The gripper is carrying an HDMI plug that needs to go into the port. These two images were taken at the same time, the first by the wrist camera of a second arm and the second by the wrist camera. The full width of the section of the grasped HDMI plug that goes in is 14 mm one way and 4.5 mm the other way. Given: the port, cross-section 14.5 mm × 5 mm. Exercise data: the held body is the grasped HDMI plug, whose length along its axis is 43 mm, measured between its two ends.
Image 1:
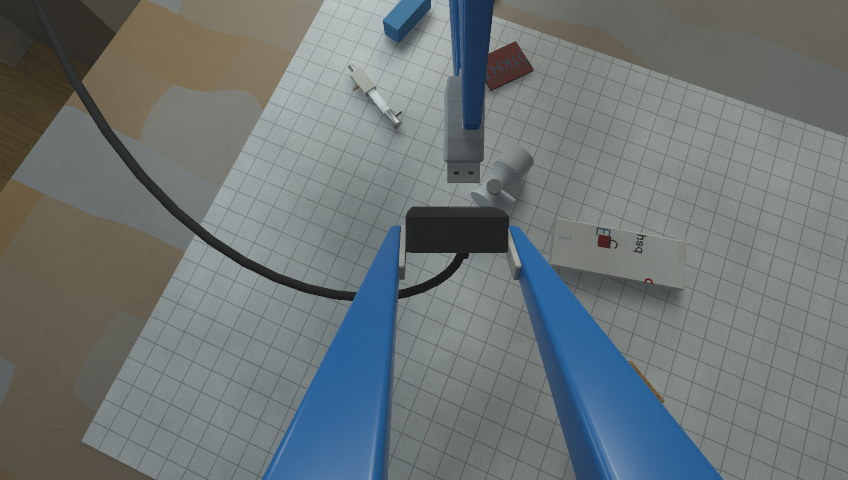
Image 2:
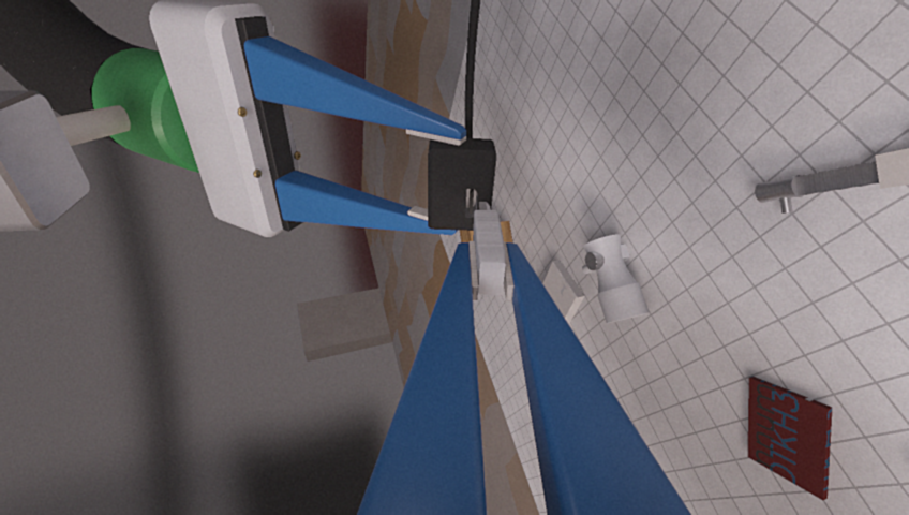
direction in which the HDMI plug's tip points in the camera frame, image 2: [0.01, -0.58, 0.81]
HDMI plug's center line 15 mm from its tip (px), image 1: [463, 147]
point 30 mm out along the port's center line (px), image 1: [464, 135]
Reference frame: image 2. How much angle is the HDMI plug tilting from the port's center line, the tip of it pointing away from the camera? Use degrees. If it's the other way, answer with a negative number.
0
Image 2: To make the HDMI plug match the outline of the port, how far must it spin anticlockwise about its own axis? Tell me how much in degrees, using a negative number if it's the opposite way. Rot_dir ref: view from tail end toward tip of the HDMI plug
-2
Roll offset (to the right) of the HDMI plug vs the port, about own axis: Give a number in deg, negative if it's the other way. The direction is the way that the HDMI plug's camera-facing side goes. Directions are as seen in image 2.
-2
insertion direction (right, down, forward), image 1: [0.00, 0.99, 0.15]
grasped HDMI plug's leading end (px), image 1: [462, 183]
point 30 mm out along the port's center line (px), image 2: [474, 240]
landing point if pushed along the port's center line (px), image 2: [482, 204]
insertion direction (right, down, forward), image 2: [0.01, -0.58, 0.81]
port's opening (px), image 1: [463, 207]
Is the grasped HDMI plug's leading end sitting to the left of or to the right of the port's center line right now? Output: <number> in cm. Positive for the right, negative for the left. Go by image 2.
0.5
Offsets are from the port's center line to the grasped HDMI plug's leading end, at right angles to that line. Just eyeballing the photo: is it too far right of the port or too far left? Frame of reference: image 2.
It's too far right.
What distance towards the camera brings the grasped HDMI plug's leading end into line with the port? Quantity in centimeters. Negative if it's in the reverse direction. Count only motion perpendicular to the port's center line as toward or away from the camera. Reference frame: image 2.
0.1
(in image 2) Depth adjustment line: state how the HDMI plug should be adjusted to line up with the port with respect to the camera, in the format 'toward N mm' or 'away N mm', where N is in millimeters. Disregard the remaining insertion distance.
toward 1 mm
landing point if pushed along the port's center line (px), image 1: [462, 206]
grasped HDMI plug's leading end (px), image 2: [483, 215]
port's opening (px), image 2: [471, 203]
